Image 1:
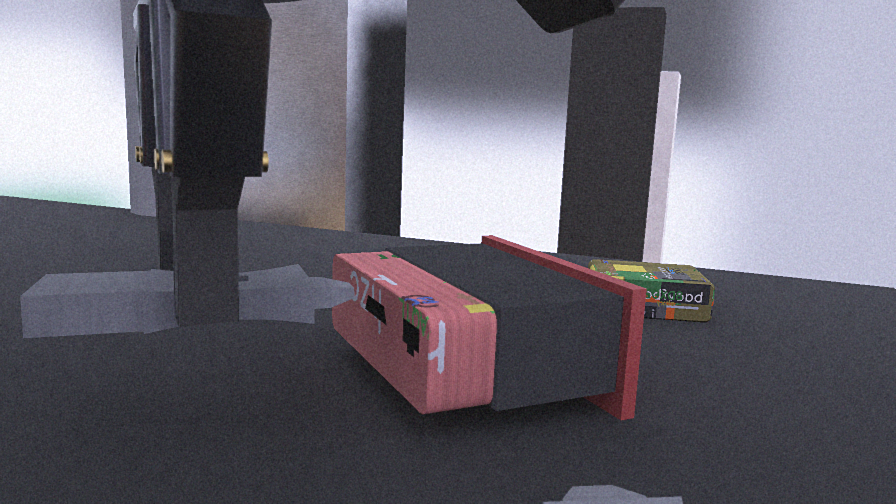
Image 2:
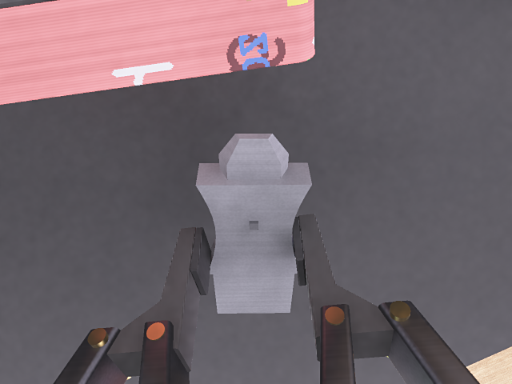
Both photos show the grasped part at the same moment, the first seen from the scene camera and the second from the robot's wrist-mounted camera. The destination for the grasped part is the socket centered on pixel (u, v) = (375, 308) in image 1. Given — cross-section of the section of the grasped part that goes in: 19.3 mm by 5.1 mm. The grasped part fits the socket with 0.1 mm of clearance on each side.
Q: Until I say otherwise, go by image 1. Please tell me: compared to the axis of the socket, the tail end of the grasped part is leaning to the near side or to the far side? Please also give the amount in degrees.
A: far side, 7 degrees

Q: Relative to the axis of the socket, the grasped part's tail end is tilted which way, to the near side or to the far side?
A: far side

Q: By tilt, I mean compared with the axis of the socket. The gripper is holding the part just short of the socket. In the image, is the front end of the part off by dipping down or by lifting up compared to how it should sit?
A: down

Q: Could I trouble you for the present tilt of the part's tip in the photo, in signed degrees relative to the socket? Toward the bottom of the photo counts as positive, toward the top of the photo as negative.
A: +2°
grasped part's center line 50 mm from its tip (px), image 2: [253, 259]

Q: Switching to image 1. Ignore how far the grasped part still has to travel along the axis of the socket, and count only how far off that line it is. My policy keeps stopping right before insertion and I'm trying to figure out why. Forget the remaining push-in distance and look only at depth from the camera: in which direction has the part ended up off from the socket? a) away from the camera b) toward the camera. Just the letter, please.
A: b
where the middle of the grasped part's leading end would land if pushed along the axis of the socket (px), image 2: [245, 77]
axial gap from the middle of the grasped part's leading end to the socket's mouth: 15.9 mm
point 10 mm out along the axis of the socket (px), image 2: [163, 104]
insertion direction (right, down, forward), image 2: [-0.12, -0.75, -0.65]
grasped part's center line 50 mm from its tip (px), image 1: [153, 298]

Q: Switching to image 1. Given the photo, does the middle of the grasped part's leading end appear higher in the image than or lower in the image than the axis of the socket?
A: higher
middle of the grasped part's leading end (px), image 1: [351, 289]
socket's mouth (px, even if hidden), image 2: [153, 69]
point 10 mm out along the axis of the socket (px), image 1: [345, 311]
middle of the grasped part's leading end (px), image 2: [253, 136]

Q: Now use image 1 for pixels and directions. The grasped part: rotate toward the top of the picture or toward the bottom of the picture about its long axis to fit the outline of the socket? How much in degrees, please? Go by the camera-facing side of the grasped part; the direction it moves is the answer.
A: down, 3 degrees
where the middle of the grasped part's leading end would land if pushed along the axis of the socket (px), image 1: [405, 285]

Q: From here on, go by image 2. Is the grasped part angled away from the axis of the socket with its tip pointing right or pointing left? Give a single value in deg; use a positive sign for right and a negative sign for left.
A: 7

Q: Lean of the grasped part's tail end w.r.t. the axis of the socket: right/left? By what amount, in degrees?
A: left, 7 degrees
